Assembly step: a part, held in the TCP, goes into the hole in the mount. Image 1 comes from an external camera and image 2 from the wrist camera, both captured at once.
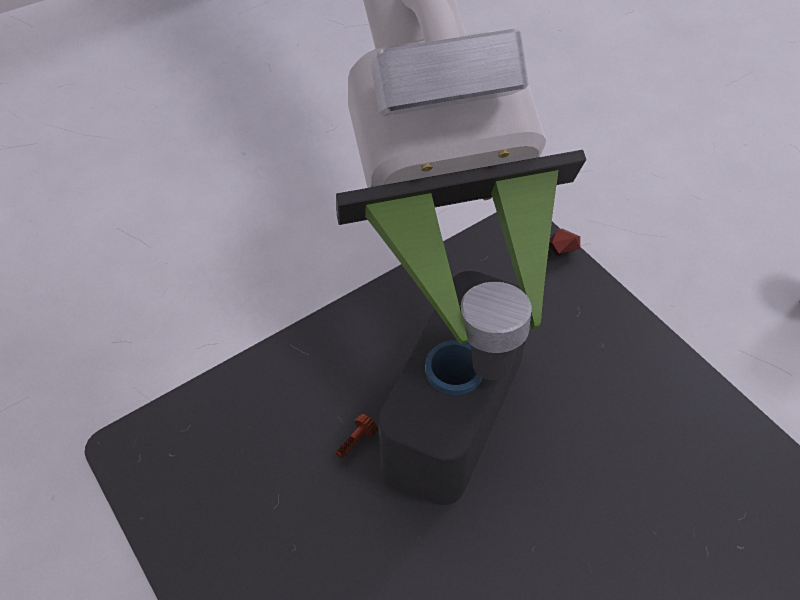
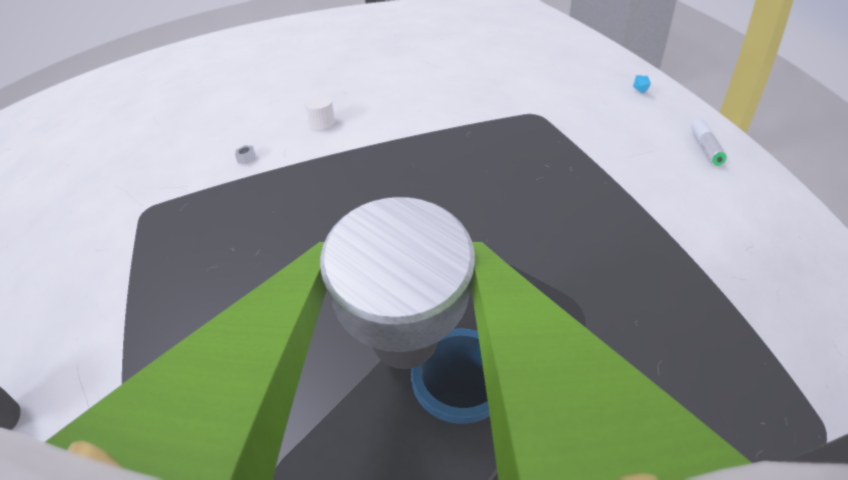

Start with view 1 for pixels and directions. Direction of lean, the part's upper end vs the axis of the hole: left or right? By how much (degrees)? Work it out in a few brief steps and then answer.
Bottom at (492, 364)
30 mm back along its center line: (495, 320)
If it were straight, that would be at (498, 327)
The difference has a component of 3.7 px left
At about 2.35 px/mm, that's 3.7 / 2.35 = 1.6 mm
Its upper end leans asin(1.6 / 30) = 3° that way, so its bottom points right
Answer: left, 3°
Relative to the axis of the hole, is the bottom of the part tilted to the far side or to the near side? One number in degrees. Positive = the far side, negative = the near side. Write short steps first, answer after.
If it were straight, the part would be seen about 33° from end-on
It's seen about 39° from end-on
Its upper end leans 39 - 33 = 6° to the far side, so its bottom points to the near side
Answer: -6
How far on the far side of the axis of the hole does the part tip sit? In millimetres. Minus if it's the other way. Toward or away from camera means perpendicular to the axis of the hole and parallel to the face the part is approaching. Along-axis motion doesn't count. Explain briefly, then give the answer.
View 1: bottom at (492, 364), hole at (454, 364)
View 2: bottom at (404, 338), hole at (462, 370)
Let g be the gap along the axis, d the offset away from view 1's camera, and s the offset to the right in view 1
s ≈ 17.0 mm
In view 1 it looks 1.4 mm out along the axis: 0.54 g + 0.84 d - 0.04 s = 1.4
In view 2 it looks 6.2 mm out along the axis: 0.46 g - 0.87 d + 0.18 s = 6.2
Solving: g = 5.2 mm, d = -0.9 mm
Answer: -0.9
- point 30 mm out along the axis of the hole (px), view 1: (458, 327)
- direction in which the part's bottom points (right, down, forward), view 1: [0.04, 0.69, 0.72]
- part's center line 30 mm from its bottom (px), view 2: (399, 278)
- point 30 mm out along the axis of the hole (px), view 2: (471, 305)
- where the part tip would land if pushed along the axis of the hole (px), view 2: (405, 347)
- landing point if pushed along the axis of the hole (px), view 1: (491, 370)
